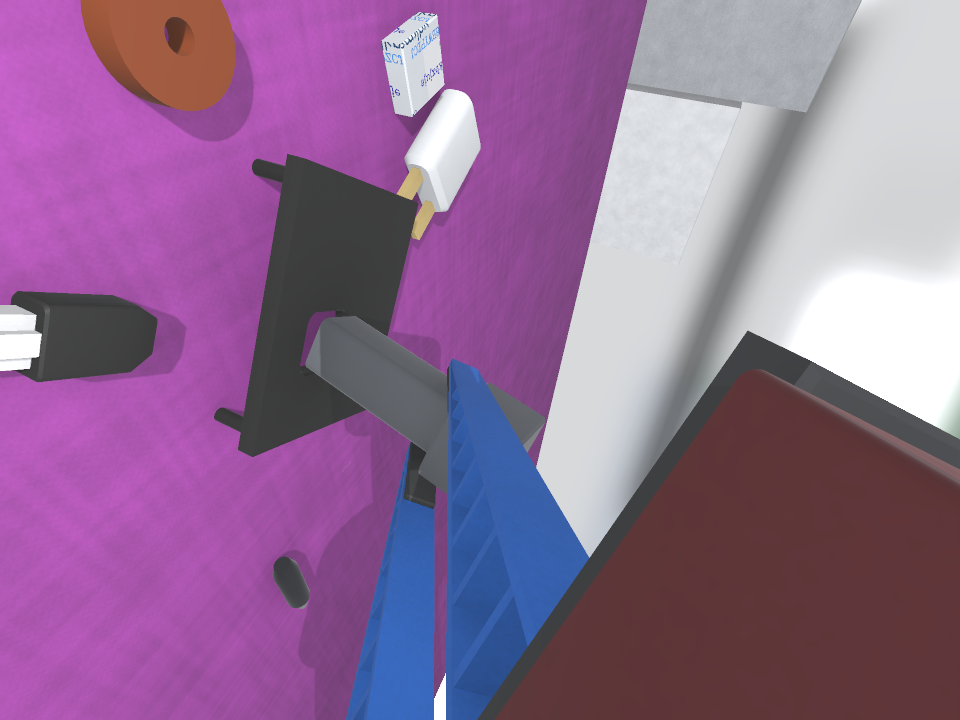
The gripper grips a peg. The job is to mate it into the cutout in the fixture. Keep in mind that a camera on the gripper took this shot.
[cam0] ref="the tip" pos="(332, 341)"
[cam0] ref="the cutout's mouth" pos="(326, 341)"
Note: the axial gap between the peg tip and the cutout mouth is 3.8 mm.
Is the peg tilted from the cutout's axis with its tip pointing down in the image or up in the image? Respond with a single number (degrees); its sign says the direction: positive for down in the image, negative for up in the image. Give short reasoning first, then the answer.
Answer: Tip at (332, 341)
30 mm back along its center line: (398, 386)
If it were straight, that would be at (405, 369)
The difference has a component of 18.0 px down in the image
At about 3.02 px/mm, that's 18.0 / 3.02 = 6.0 mm
Its rear end leans asin(6.0 / 30) = 12° that way, so its tip points up in the image
Final answer: -12
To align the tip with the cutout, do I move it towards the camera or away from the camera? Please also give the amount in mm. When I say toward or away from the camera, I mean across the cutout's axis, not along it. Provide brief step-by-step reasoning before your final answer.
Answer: Tip at (332, 341), cutout at (326, 341)
Gap along the axis ≈ 3.8 mm
Pushed straight in, it lands at (323, 337)
Its miss has a component of 4.4 px towards the camera
Scale that way ≈ 1.66 px/mm
Offset = 4.4 / 1.66 = 2.7 mm
Final answer: 2.7 mm away
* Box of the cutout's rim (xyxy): [299, 310, 351, 375]
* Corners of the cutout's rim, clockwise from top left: (311, 313), (351, 310), (339, 366), (299, 375)
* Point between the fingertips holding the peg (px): (441, 409)
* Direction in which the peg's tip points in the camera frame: [-0.82, -0.51, 0.26]
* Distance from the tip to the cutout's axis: 2.8 mm
